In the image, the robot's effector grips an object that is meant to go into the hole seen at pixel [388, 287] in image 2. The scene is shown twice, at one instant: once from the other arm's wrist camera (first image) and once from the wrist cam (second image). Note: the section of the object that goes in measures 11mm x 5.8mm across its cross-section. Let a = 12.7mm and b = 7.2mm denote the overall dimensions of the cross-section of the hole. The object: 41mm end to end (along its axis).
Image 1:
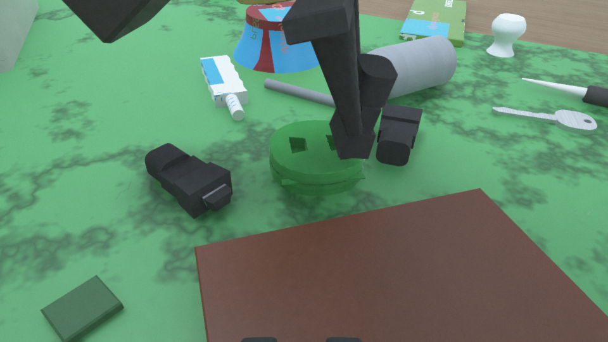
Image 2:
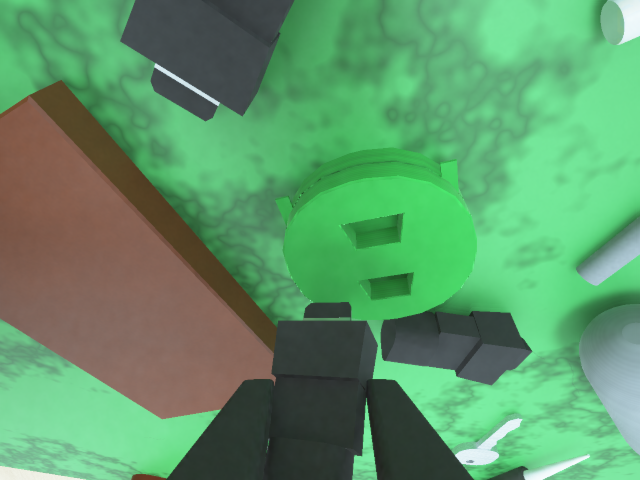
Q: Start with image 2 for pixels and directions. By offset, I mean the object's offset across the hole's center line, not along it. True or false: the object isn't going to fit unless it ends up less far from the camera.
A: True
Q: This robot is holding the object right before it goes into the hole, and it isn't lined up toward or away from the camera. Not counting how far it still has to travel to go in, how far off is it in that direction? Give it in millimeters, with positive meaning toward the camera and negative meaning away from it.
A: -2.4 mm
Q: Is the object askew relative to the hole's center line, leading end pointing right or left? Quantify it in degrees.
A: 6.3° right
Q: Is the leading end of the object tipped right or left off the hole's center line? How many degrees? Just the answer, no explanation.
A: 6.3° right
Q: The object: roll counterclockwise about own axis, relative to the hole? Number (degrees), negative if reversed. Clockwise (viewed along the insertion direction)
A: 0.5
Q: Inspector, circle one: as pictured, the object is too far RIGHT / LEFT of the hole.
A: Left
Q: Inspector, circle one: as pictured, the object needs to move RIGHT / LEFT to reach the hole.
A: Right
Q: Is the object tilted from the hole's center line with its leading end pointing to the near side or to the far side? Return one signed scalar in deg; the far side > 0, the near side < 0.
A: -11.4
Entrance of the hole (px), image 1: (336, 141)
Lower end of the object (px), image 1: (343, 152)
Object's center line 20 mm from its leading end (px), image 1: (358, 113)
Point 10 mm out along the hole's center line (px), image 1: (338, 122)
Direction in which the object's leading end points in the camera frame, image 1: [-0.21, 0.68, 0.70]
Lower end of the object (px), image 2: (332, 307)
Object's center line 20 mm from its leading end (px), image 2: (319, 397)
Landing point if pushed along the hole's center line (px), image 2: (333, 295)
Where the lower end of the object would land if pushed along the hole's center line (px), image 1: (342, 159)
